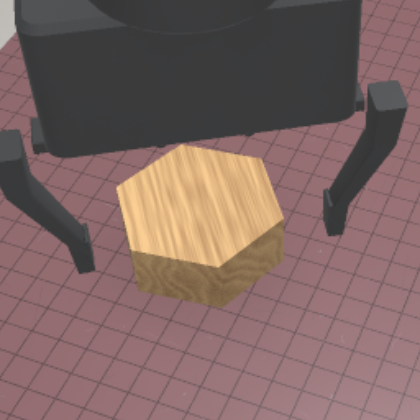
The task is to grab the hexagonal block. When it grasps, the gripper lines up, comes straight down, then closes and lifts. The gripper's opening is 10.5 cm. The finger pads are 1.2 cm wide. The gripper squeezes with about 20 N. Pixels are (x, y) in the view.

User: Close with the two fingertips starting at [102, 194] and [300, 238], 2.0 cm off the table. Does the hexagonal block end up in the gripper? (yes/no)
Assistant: yes
